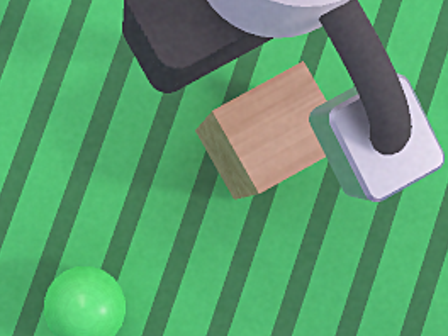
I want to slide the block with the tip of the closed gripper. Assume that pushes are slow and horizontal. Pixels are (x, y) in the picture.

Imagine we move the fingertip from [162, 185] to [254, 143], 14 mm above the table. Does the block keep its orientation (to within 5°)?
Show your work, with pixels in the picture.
In the picture, it goes mostly right.
The center of mass is at [265, 136]. Projected to the push's height, it's at [257, 141].
The push's line passes through the center of mass.
Pushing right, through the center of mass, slides it with almost no turn.
Answer: Yes
